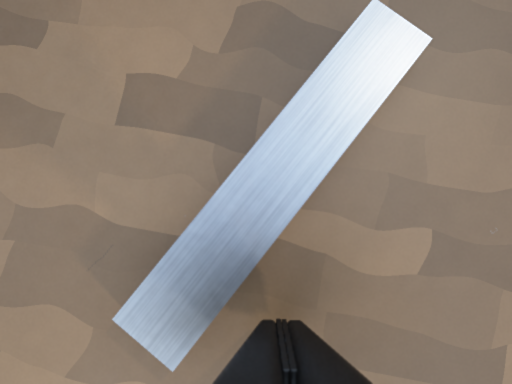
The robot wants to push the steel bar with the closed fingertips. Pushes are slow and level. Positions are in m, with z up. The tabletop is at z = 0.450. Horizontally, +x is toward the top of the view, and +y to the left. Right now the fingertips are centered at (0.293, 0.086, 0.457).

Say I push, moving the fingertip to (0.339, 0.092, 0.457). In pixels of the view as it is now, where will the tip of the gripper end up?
(264, 202)

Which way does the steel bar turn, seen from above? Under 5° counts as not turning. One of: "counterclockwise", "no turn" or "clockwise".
clockwise

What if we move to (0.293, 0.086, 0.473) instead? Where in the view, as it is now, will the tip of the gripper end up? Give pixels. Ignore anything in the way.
(284, 349)

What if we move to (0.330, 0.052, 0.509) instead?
(463, 215)

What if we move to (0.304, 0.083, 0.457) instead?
(291, 303)
